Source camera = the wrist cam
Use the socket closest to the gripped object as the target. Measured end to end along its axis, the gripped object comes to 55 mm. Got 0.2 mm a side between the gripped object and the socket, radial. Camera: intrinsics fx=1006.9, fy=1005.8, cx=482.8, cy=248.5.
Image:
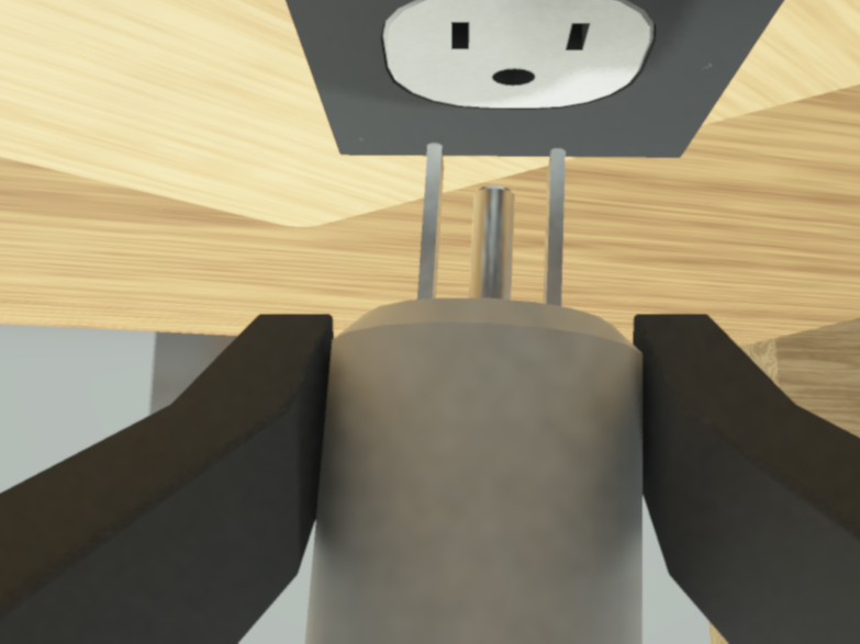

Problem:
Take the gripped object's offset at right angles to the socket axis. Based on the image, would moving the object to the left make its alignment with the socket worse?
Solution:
Yes

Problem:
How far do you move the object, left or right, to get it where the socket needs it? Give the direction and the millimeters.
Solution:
2 mm right

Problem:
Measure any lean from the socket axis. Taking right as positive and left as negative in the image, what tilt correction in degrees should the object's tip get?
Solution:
-3°

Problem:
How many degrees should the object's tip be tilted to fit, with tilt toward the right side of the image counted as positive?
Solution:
-3°

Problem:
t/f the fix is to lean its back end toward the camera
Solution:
false

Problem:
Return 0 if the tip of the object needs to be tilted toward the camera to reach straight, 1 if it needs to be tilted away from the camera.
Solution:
0

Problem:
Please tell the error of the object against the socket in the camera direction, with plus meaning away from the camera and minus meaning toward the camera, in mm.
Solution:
+1 mm
